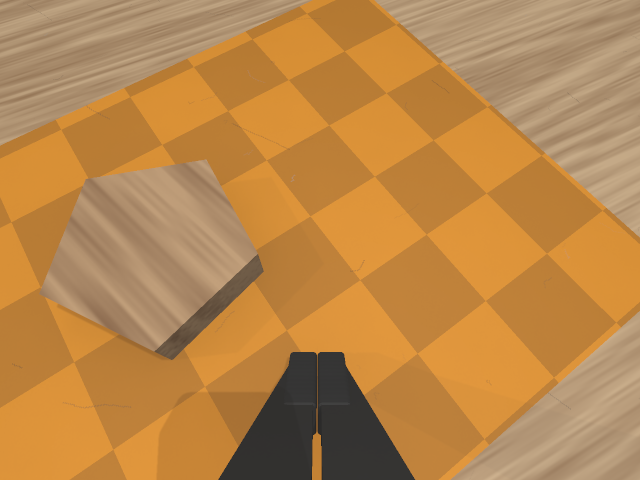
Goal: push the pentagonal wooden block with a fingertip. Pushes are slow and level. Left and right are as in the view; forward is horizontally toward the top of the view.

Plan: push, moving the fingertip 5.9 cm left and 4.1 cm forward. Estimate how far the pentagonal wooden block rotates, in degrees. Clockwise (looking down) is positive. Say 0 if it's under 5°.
0

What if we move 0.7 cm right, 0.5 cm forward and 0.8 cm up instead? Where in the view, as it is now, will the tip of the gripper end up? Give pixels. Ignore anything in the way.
[338, 347]
